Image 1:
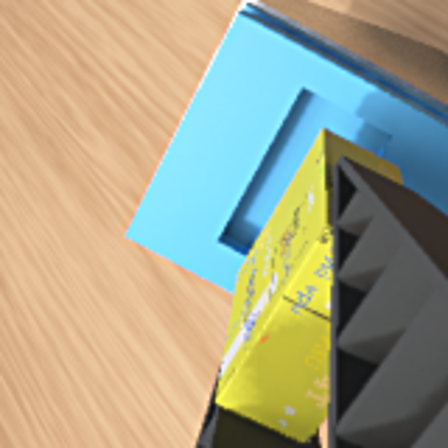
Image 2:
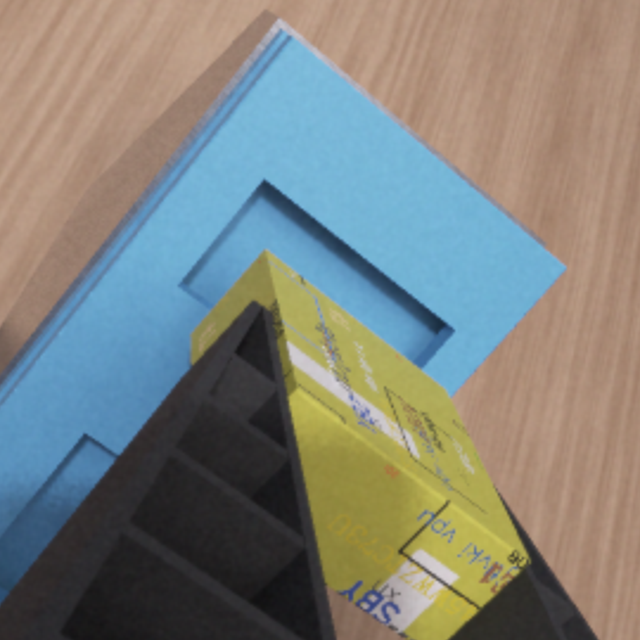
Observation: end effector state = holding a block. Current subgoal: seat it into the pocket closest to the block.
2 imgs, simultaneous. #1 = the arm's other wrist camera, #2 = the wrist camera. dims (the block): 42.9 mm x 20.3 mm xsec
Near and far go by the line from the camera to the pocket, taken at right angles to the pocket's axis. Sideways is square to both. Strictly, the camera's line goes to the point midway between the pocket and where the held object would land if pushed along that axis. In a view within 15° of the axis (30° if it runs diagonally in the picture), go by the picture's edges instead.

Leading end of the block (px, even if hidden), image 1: (316, 220)
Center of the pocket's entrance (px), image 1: (302, 190)
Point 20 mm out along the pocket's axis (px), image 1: (294, 219)
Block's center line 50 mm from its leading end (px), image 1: (316, 327)
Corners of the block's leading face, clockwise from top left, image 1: (323, 128), (396, 167), (308, 305), (240, 271)
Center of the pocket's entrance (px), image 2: (319, 308)
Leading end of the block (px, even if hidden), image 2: (319, 361)
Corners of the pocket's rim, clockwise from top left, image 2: (264, 178), (456, 330), (369, 428), (177, 285)
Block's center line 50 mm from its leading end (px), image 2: (361, 508)
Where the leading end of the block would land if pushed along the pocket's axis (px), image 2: (306, 331)
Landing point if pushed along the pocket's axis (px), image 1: (320, 196)
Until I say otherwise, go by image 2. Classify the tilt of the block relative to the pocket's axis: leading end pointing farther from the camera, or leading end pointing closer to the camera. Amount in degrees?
Closer, 3°
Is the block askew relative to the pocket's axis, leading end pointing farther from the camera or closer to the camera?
Closer
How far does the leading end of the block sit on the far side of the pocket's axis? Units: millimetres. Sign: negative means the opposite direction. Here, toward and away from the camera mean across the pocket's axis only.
3
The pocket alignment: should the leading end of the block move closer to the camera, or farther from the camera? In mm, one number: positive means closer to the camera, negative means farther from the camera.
3
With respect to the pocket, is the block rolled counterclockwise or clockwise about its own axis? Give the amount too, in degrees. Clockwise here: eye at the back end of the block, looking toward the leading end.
Clockwise, 1°
